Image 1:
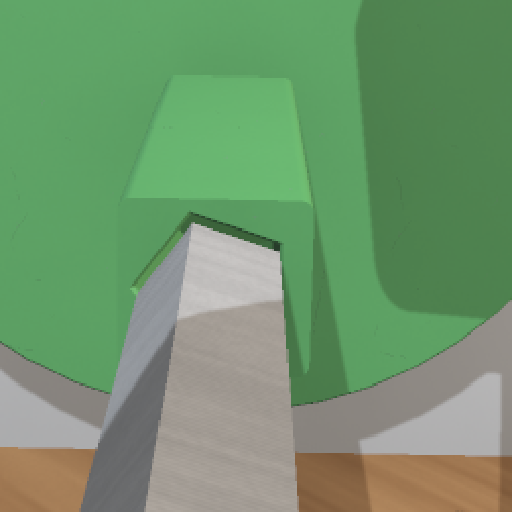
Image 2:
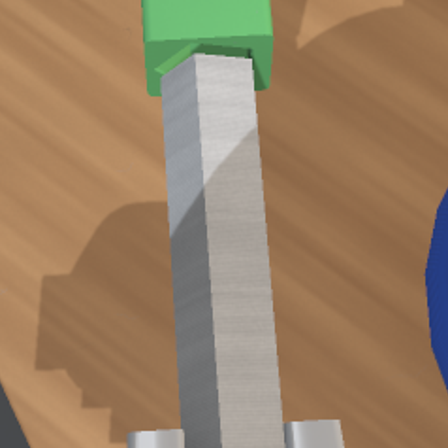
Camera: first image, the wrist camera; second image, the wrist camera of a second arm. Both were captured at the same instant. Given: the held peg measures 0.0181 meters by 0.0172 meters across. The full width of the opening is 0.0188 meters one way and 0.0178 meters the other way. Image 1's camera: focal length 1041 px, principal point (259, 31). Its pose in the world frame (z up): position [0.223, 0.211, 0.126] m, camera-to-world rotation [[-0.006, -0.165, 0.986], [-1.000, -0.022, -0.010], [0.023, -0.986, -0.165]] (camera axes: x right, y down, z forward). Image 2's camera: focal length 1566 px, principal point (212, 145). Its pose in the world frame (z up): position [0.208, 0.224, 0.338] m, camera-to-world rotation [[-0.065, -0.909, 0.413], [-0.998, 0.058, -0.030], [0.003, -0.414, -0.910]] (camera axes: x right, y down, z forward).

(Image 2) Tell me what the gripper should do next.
It's lined up and straight, so guide it straight in.
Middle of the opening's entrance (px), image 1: (214, 289)
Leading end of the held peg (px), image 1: (215, 295)
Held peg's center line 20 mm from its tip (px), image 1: (208, 376)
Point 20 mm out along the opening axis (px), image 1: (207, 367)
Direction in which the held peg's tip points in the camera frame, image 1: [-0.01, -0.17, 0.99]
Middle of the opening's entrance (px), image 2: (208, 66)
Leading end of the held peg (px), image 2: (210, 74)
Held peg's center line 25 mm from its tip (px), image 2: (219, 196)
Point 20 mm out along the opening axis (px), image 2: (215, 163)
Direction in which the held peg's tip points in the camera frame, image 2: [-0.07, -0.91, 0.41]
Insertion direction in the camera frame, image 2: [-0.07, -0.91, 0.41]
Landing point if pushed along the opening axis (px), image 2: (209, 66)
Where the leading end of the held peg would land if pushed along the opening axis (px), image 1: (216, 289)
